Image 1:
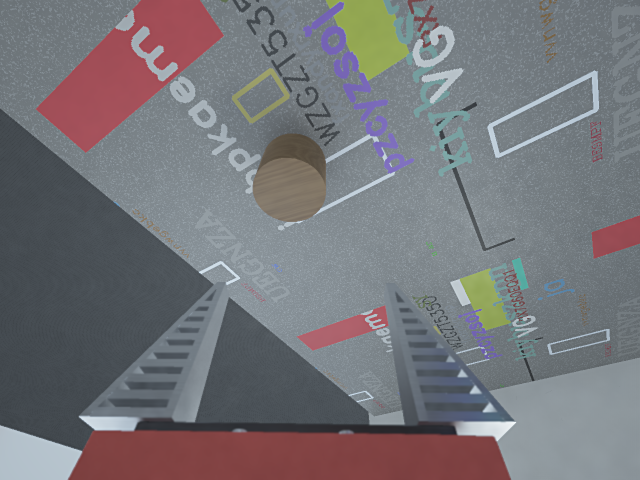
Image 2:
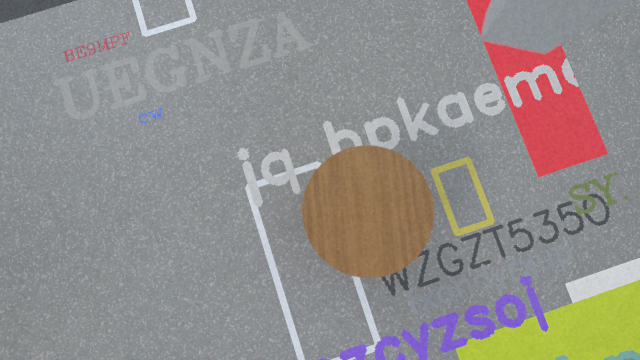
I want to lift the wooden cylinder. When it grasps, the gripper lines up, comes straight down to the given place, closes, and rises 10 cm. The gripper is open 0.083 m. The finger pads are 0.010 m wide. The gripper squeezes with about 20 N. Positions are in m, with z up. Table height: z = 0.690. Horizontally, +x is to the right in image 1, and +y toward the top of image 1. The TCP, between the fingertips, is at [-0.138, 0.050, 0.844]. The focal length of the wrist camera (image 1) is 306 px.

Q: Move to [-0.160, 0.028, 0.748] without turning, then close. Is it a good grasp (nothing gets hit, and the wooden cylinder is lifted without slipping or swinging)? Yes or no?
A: No

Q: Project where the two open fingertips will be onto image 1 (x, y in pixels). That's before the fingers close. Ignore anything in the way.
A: [234, 217] and [336, 217]

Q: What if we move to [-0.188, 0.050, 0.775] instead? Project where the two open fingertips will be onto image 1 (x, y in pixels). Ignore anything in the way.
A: [181, 213] and [298, 213]

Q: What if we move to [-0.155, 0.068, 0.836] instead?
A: [191, 252] and [352, 253]
